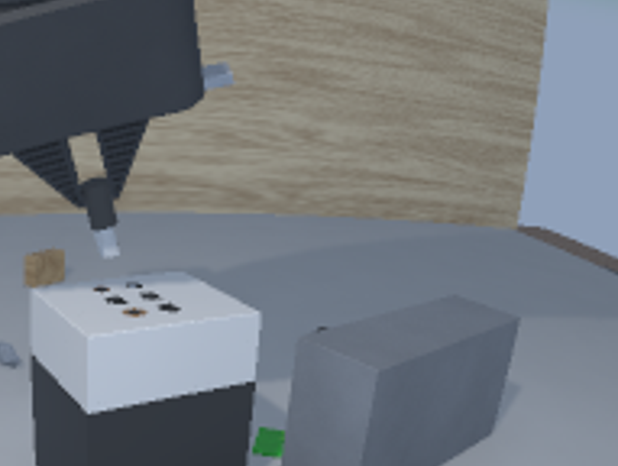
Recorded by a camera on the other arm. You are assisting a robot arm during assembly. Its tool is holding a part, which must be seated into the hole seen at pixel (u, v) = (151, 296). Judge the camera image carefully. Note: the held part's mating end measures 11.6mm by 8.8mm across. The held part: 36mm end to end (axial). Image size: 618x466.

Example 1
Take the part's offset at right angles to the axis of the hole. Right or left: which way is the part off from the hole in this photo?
It's off to the left.

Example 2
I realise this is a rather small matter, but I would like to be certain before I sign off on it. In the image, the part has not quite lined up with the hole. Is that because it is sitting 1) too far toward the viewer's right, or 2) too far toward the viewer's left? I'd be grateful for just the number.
2

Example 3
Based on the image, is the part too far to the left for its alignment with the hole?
Yes

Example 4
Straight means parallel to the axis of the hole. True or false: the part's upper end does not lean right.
true
